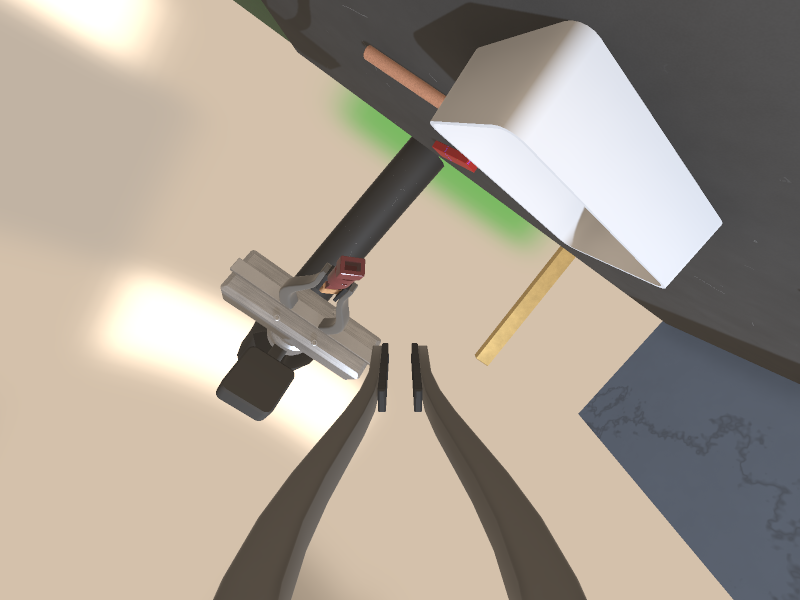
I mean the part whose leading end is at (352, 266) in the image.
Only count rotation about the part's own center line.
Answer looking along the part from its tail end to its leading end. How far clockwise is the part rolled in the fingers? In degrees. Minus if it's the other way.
31.0
